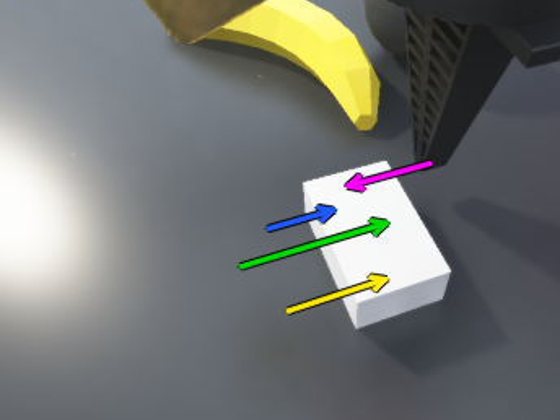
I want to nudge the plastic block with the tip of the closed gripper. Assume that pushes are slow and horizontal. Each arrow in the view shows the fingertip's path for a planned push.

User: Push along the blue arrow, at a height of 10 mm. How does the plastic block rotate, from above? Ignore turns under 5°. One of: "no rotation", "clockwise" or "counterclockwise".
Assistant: clockwise
